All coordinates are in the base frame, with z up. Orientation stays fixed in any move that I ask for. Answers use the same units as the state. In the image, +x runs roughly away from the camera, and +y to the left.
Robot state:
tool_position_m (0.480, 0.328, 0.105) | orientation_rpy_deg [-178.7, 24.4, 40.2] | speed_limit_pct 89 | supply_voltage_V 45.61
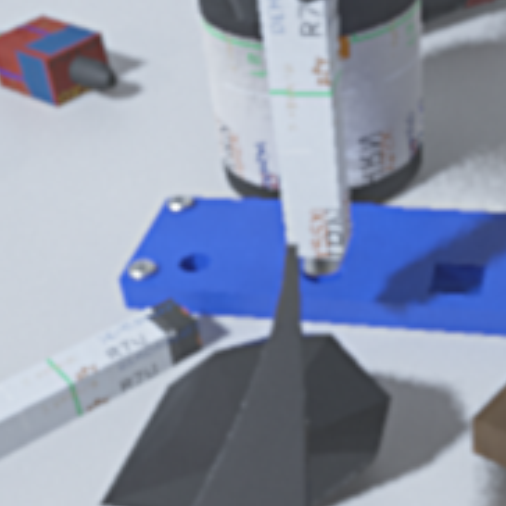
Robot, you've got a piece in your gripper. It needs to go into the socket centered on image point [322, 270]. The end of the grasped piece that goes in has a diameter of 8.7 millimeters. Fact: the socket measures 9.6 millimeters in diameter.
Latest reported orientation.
[-178.7, 24.4, 40.2]
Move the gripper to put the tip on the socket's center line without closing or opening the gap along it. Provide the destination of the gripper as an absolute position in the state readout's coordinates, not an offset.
(0.506, 0.329, 0.105)
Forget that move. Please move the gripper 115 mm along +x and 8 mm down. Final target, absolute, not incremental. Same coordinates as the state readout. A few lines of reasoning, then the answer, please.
Now at (0.480, 0.328, 0.105)
Move by (0.115, 0.000, -0.008)
x: 0.480 + 0.115 = 0.595
y: 0.328 + 0.000 = 0.328
z: 0.105 - 0.008 = 0.097
Final answer: (0.595, 0.328, 0.097)
